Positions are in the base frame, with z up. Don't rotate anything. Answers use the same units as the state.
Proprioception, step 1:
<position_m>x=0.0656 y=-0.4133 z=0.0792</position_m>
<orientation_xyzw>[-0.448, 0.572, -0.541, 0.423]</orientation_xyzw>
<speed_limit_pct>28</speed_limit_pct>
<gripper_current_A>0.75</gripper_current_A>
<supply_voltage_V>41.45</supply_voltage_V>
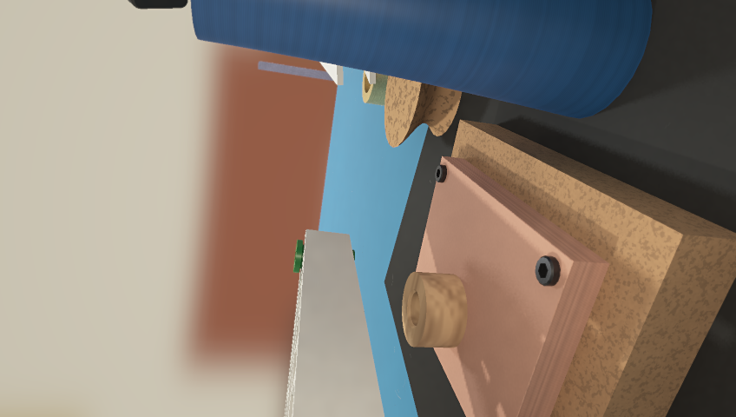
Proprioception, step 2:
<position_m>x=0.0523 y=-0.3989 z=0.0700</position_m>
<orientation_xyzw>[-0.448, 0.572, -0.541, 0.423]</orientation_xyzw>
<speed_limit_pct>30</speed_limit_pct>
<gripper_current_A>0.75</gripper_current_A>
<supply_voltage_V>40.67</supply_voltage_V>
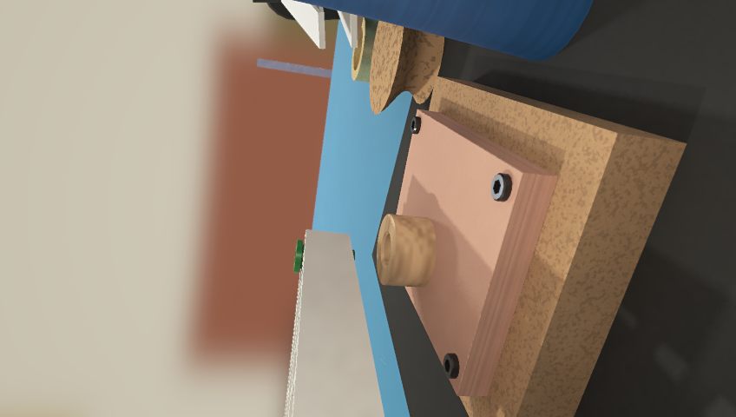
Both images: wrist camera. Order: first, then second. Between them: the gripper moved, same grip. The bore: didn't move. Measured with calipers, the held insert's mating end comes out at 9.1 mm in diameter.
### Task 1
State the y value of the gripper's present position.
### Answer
-0.3989 m

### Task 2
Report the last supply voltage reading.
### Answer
40.67 V
